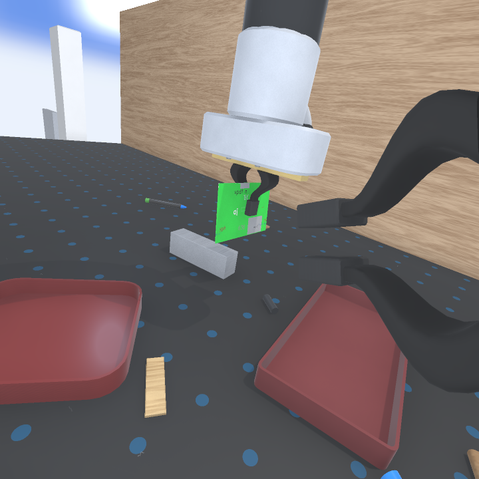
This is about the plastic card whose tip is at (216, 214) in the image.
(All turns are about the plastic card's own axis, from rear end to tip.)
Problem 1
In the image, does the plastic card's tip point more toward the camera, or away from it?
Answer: toward
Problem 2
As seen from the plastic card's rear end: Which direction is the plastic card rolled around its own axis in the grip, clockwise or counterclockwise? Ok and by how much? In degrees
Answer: clockwise, 8 deg
